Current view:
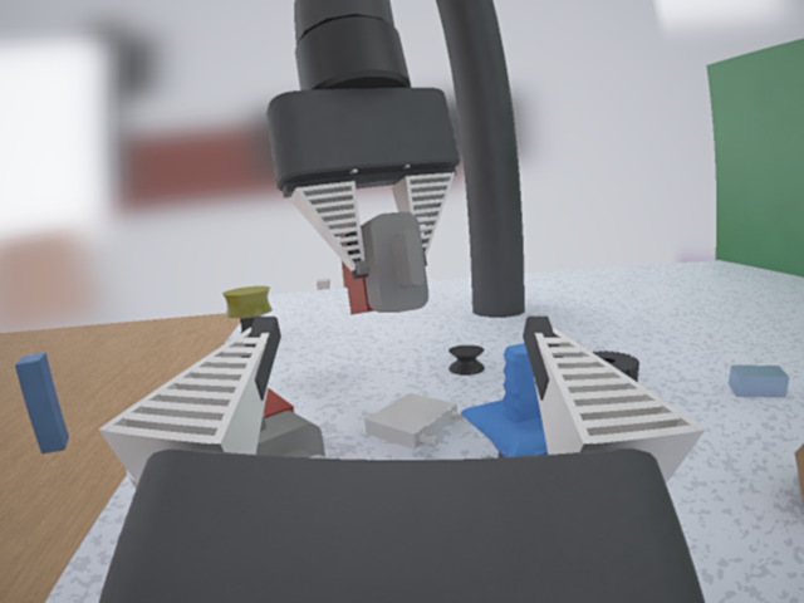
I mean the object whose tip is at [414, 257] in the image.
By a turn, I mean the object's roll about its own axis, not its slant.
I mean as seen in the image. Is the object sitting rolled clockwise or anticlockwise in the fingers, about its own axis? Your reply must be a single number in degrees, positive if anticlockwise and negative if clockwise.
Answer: -3
